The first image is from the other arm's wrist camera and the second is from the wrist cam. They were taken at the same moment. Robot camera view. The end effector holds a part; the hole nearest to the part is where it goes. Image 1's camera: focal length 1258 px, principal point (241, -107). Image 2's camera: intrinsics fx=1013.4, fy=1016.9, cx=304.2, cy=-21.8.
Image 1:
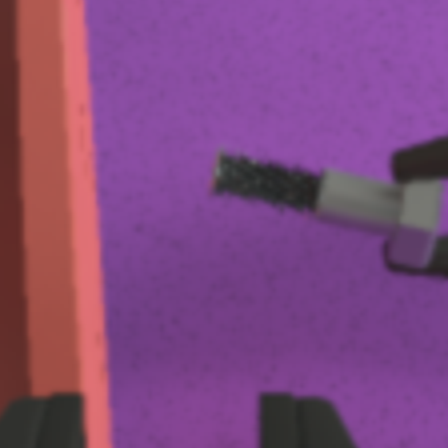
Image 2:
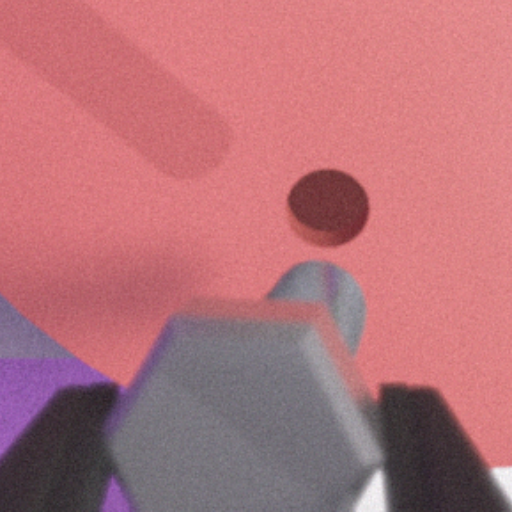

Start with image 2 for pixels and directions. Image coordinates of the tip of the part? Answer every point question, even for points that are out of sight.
(319, 309)

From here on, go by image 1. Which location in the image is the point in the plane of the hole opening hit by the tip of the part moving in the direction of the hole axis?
(92, 181)

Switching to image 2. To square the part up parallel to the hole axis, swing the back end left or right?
Right

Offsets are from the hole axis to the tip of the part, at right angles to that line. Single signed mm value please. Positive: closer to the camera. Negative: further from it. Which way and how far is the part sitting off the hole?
-1

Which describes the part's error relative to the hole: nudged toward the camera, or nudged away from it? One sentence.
It's nudged away from the camera.

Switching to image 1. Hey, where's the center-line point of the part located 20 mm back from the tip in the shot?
(304, 191)

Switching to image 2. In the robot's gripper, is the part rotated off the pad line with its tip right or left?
Right

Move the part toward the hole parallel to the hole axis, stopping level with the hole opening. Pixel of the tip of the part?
(316, 216)

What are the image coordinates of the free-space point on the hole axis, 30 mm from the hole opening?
(333, 316)

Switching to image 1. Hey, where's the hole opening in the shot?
(92, 180)

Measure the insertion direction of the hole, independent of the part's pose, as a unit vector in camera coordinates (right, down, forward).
[-0.99, 0.06, -0.12]

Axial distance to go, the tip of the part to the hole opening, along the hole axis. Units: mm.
26 mm

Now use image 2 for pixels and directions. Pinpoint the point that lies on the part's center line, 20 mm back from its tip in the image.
(293, 353)

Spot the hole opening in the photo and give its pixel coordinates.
(327, 208)

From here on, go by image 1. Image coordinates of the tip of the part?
(214, 170)

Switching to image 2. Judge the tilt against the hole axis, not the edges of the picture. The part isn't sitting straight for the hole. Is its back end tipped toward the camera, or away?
Toward

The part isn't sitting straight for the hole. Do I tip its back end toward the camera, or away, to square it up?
Away

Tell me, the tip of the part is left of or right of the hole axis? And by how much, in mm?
2 mm left

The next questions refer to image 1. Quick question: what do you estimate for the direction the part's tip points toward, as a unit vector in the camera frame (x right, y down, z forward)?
[-0.98, -0.20, 0.07]

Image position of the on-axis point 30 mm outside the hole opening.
(232, 167)

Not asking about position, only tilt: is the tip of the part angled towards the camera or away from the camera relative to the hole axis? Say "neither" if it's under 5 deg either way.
Away

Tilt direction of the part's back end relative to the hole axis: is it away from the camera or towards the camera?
Towards
